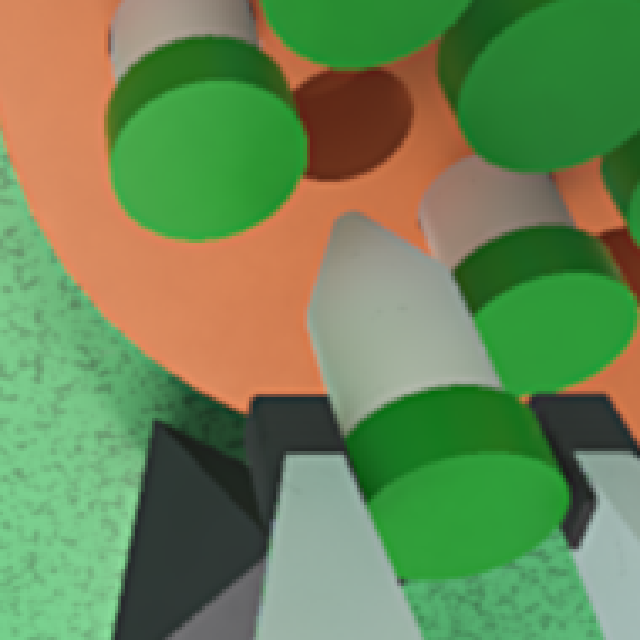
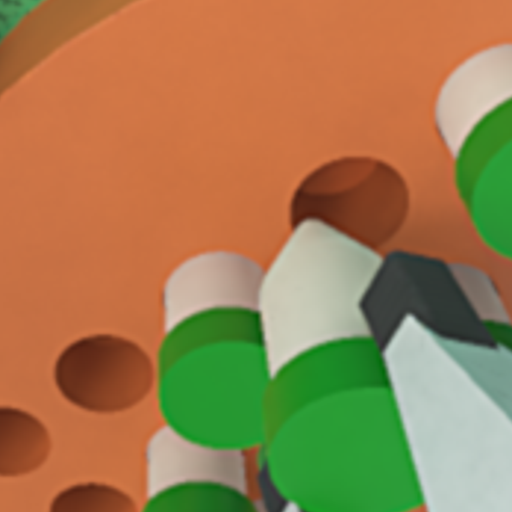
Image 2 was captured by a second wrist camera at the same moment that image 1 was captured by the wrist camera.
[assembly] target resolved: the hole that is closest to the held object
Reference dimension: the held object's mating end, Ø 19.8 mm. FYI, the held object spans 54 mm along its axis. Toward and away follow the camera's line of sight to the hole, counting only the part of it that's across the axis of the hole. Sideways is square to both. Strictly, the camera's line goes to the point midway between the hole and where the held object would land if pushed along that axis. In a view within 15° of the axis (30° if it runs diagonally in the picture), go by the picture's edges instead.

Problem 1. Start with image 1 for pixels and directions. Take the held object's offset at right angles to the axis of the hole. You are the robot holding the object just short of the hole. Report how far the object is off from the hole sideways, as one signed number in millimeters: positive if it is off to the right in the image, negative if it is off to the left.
-3.4 mm

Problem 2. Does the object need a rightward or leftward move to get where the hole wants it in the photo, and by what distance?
Rightward, 3.4 mm

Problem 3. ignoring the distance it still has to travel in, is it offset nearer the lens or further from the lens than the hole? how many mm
further from the lens, 8.0 mm

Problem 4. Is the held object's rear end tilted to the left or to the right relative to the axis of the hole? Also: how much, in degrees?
right, 1 degree

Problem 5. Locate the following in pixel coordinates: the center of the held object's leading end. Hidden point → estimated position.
(349, 224)

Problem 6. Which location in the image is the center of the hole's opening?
(342, 125)

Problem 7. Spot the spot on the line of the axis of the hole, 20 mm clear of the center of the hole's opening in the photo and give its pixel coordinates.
(371, 209)

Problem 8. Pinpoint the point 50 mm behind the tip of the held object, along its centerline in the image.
(450, 496)

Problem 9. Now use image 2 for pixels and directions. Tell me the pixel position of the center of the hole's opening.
(348, 208)

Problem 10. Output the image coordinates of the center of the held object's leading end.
(311, 232)

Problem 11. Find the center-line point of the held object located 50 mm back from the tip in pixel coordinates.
(359, 438)

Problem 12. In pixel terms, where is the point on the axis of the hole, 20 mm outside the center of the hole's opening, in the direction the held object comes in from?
(369, 269)

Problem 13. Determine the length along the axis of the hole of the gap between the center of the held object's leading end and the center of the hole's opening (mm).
12.3 mm

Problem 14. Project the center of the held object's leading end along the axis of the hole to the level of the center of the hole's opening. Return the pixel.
(301, 197)

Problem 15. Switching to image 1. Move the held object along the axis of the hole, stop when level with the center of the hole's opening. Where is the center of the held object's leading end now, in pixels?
(333, 173)

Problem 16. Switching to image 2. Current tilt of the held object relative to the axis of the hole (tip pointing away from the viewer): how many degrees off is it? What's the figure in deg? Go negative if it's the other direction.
-1

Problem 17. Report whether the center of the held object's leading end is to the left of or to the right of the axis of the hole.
left
